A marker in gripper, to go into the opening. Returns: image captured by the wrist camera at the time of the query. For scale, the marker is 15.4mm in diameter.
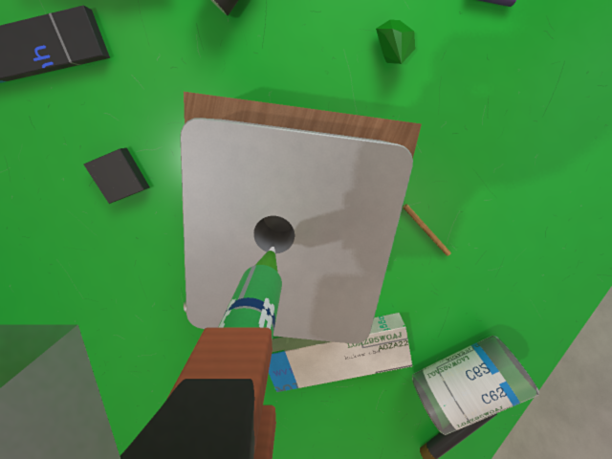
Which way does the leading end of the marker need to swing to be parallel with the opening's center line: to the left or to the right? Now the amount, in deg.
left, 1°
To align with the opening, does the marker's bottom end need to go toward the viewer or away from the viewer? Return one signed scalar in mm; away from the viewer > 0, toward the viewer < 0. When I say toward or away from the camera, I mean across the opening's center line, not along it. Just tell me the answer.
-4.0
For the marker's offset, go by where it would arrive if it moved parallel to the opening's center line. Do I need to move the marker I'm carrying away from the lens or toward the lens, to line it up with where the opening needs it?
I need to move it toward the lens.
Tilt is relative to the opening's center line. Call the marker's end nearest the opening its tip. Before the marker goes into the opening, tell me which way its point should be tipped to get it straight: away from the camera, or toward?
Toward
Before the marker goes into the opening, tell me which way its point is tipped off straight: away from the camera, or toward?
Away
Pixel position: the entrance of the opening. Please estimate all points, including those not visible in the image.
x=274, y=235
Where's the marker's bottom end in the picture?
x=272, y=247
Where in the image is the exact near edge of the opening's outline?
x=279, y=216
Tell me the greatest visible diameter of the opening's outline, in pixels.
41 px
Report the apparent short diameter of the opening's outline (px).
38 px
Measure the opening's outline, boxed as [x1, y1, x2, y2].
[253, 215, 294, 253]
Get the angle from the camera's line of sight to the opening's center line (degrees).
23°
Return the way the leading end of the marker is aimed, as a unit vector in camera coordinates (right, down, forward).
[0.00, -0.31, 0.95]
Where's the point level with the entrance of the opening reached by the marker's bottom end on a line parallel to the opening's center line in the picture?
x=274, y=242
